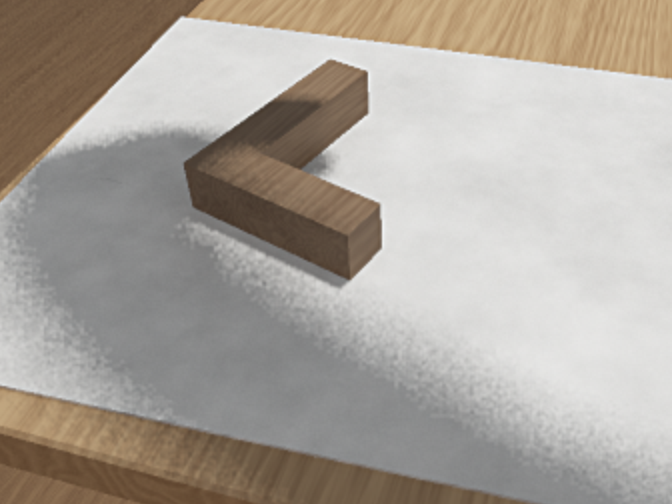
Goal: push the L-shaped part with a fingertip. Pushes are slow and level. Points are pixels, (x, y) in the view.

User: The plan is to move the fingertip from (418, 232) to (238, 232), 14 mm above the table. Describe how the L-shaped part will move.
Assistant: It slides, and turns clockwise by about 45° (seen from above).
